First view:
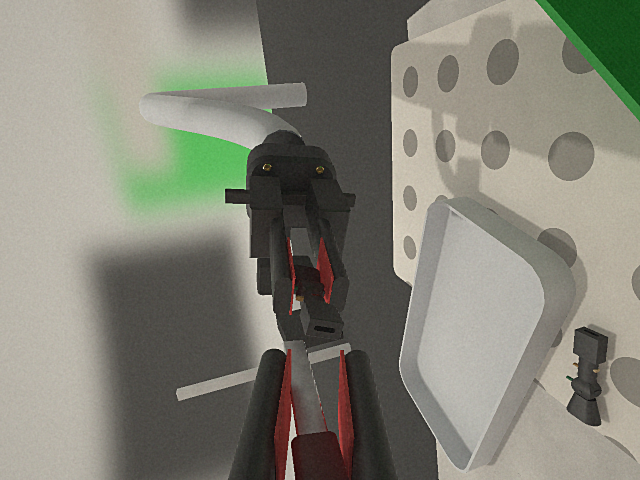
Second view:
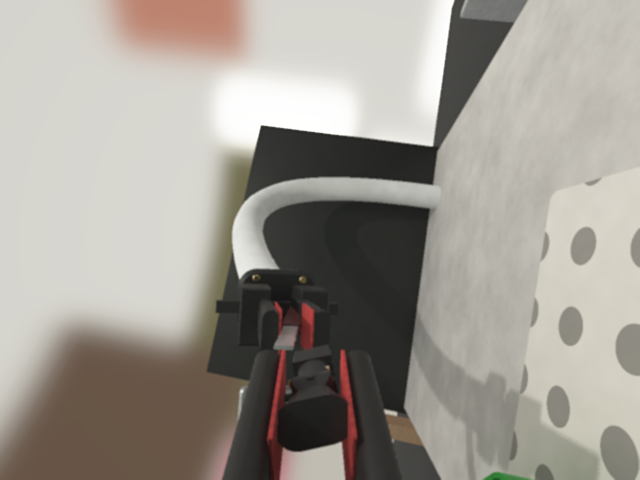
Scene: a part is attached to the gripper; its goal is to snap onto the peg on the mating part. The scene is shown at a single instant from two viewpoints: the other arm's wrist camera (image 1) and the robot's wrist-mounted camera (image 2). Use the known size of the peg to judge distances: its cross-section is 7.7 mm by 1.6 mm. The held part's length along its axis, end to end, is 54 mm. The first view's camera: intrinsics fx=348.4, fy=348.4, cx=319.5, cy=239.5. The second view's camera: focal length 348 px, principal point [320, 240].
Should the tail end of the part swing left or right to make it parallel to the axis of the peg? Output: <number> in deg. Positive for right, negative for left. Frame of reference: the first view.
0

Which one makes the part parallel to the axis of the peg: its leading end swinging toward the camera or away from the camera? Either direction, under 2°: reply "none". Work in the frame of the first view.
none

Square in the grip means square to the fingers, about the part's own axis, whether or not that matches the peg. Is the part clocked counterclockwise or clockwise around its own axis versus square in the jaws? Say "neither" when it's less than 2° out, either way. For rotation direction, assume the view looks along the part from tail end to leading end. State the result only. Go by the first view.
Counterclockwise

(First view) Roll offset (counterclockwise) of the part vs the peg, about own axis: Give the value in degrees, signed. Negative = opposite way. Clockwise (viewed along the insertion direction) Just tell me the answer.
+14

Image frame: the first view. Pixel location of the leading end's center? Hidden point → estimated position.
[324, 329]

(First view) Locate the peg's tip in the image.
[293, 342]

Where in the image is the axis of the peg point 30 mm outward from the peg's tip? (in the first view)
[285, 305]

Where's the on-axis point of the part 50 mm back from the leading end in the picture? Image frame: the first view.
[305, 279]

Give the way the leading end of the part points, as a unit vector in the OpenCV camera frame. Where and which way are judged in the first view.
[0.18, 0.26, -0.95]

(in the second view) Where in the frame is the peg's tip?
[283, 347]

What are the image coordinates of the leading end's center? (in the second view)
[313, 357]

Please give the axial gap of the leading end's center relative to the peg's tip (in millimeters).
3 mm

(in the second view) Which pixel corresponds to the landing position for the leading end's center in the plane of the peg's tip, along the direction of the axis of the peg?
[313, 355]

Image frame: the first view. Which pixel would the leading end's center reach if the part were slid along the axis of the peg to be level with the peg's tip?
[326, 334]
